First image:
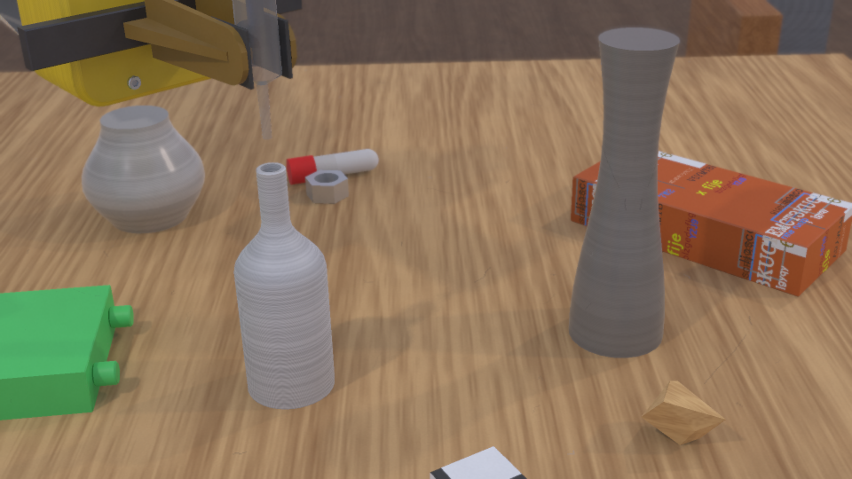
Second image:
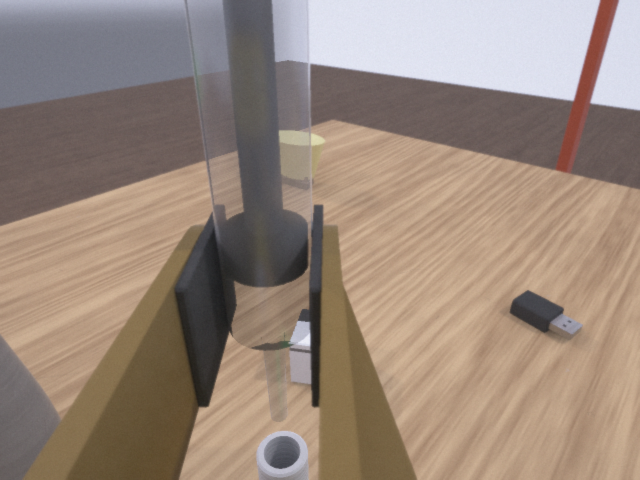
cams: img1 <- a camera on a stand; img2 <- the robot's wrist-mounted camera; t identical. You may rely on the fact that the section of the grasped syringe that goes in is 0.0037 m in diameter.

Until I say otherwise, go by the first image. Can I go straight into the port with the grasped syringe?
Yes. It's lined up and straight, so guide it straight in.
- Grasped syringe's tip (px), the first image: (267, 137)
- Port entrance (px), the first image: (270, 167)
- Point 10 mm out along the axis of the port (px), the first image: (268, 140)
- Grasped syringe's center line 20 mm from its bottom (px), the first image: (261, 80)
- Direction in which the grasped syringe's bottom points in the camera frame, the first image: [0.02, 0.89, 0.46]
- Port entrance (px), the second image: (282, 451)
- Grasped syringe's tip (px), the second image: (279, 415)
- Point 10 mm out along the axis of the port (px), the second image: (279, 416)
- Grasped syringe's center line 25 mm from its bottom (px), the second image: (270, 304)
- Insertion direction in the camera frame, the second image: [0.00, 0.87, 0.49]
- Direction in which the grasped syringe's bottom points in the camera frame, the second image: [0.00, 0.87, 0.49]
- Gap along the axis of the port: 10.7 mm
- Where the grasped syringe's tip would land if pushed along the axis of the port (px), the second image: (282, 452)
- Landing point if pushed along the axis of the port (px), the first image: (270, 167)
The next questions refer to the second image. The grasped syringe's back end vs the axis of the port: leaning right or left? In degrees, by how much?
0 degrees
